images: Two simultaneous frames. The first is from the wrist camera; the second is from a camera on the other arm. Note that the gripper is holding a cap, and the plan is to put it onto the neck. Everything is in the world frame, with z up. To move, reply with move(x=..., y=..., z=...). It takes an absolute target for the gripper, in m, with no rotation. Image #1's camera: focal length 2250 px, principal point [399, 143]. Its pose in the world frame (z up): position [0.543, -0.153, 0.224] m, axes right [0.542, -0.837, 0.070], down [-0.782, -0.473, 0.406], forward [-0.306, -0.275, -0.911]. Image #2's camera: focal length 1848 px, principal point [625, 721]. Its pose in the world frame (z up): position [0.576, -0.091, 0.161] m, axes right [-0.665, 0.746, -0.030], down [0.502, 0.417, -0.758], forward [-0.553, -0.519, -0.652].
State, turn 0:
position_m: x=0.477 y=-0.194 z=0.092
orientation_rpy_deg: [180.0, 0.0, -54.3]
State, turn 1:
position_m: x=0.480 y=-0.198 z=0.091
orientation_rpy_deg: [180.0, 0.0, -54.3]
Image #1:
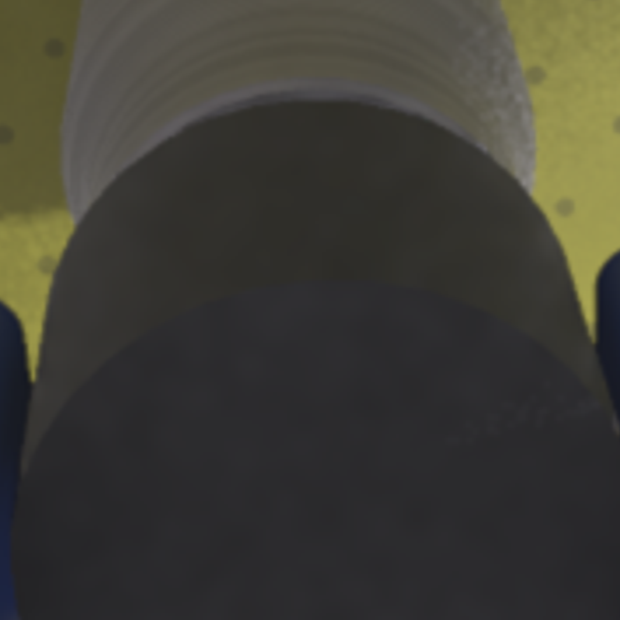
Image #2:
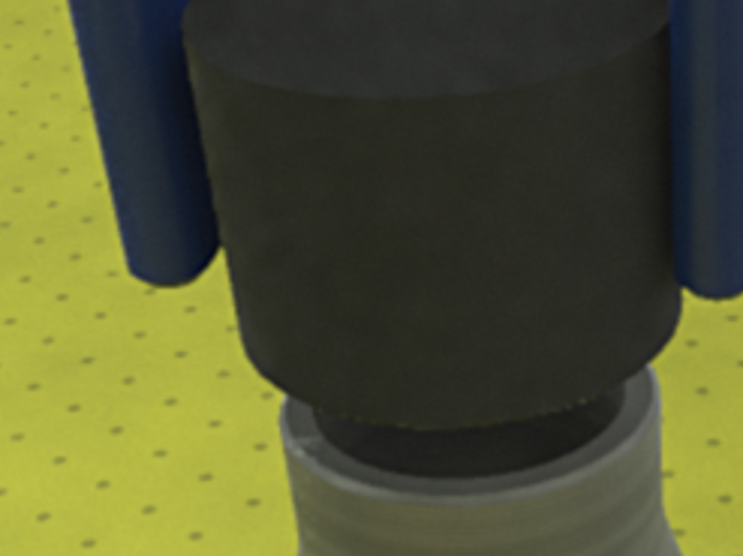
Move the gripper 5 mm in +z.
move(x=0.480, y=-0.198, z=0.096)
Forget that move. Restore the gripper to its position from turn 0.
move(x=0.477, y=-0.194, z=0.092)
